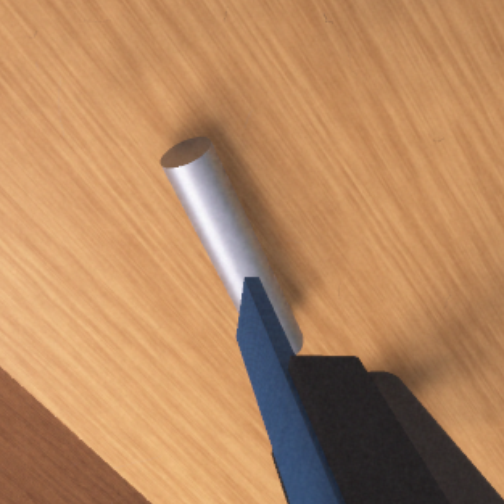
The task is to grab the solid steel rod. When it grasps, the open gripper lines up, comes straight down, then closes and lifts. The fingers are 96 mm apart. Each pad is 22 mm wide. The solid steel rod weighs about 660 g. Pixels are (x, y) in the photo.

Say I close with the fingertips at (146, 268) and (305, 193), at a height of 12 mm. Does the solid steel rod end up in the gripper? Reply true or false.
true
